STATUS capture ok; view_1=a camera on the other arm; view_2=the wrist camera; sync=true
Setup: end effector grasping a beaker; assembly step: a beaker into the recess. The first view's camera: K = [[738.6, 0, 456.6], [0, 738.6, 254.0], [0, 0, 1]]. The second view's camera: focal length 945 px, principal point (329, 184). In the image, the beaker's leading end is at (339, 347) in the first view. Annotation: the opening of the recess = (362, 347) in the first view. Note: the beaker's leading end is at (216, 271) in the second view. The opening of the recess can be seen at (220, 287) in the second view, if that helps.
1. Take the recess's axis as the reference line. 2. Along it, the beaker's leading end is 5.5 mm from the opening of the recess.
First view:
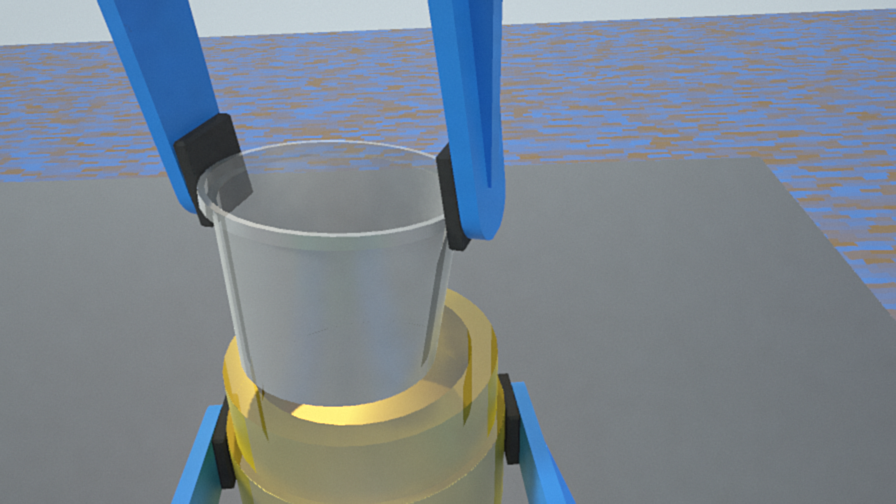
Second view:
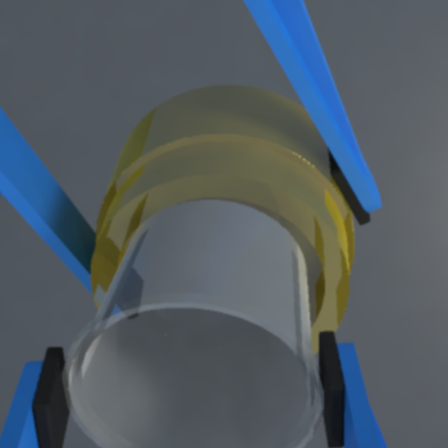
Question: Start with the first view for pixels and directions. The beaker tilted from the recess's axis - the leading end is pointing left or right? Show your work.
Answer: Leading end at (339, 347)
20 mm back along its center line: (339, 238)
If it were straight, that would be at (327, 243)
The difference has a component of 11.7 px right
At about 6.55 px/mm, that's 11.7 / 6.55 = 1.8 mm
Its rear end leans asin(1.8 / 20) = 5° that way, so its leading end points left
=> Left
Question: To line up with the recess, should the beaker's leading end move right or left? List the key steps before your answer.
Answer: Leading end at (339, 347), recess at (362, 347)
Gap along the axis ≈ 5.5 mm
Pushed straight in, it lands at (342, 372)
Its miss has a component of 22.2 px left
Scale that way ≈ 5.77 px/mm
Offset = 22.2 / 5.77 = 3.8 mm
=> Right
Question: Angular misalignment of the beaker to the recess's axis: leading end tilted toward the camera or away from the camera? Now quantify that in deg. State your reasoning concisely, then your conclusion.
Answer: If it were straight, the beaker would be seen about 53° from end-on
It's seen about 57° from end-on
Its rear end leans 57 - 53 = 4° away from the camera, so its leading end points toward the camera
=> Toward, 4 deg
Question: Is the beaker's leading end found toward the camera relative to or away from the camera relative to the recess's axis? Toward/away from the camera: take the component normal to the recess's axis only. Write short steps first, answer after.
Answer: The first view: leading end at (339, 347), recess at (362, 347)
The second view: leading end at (216, 271), recess at (220, 287)
Let g be the gap along the axis, d the offset away from the first view's camera, and s the offset to the right in the first view
s ≈ -3.9 mm
In the first view it looks 0.5 mm out along the axis: 0.79 g + 0.61 d + 0.01 s = 0.5
In the second view it looks -1.1 mm across the axis (right is positive): 0.64 d - 0.77 s = -1.1
Solving: g = 5.6 mm, d = -6.4 mm
=> Toward
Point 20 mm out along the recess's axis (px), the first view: (353, 251)
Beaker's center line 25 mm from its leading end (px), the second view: (197, 376)
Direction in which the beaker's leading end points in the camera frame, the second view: [0.02, -0.59, 0.81]
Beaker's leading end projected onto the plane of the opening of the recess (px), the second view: (219, 254)
